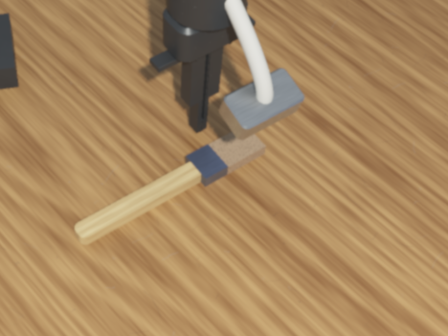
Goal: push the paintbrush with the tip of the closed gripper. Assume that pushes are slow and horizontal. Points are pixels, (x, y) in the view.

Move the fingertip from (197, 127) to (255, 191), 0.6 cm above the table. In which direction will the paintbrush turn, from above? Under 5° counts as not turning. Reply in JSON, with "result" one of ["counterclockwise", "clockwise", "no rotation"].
{"result": "clockwise"}
